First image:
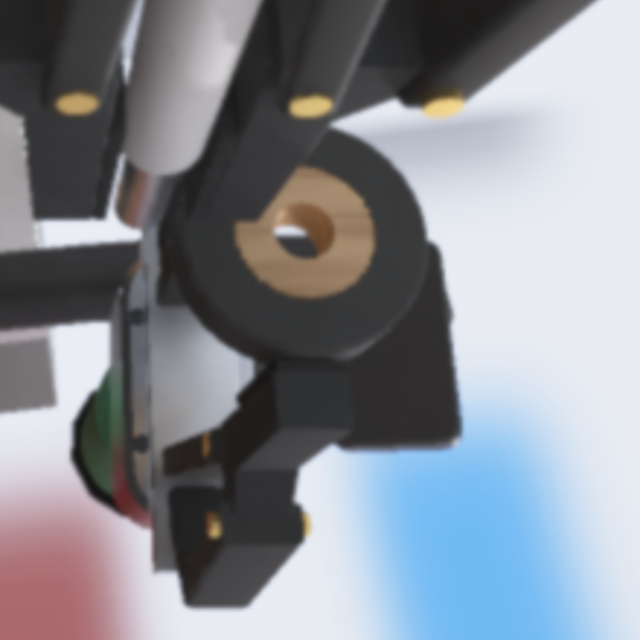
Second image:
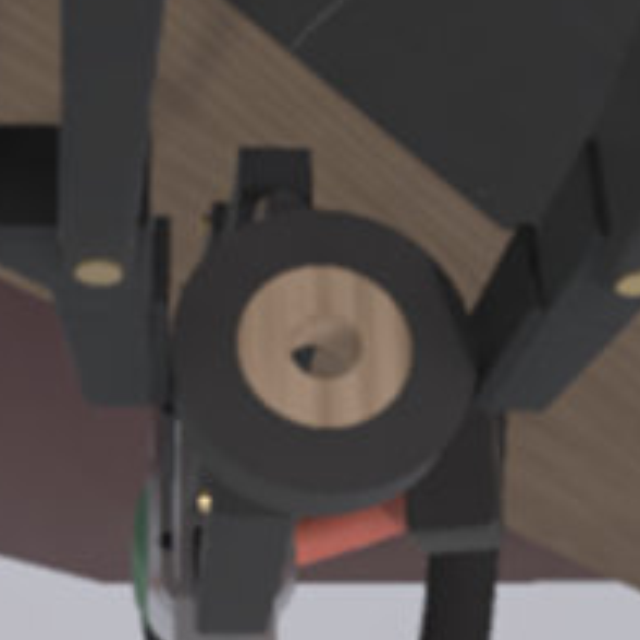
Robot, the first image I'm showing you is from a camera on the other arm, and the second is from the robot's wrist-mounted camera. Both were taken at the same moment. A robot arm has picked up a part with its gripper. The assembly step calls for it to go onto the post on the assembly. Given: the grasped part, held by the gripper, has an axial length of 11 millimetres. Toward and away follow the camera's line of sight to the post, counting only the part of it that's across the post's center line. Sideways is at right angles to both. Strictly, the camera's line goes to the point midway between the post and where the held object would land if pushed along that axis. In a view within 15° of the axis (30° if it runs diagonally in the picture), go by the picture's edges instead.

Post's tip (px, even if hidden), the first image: (138, 208)
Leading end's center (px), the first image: (304, 230)
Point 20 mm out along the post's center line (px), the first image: (125, 251)
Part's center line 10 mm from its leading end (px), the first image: (290, 251)
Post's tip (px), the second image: (285, 210)
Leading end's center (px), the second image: (313, 377)
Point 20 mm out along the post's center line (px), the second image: (303, 132)
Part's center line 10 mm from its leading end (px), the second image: (323, 348)
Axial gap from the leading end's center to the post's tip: 0.7 mm
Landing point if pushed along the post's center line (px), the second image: (312, 379)
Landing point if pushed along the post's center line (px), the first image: (305, 229)

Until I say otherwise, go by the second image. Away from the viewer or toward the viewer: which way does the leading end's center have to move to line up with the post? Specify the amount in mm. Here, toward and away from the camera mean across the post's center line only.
25.1 mm away

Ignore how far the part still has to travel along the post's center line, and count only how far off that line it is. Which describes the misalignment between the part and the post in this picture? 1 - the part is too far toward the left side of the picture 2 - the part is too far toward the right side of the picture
2

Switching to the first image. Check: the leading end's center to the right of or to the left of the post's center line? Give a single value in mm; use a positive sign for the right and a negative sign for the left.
+25.4

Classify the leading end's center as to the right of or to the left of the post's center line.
Right
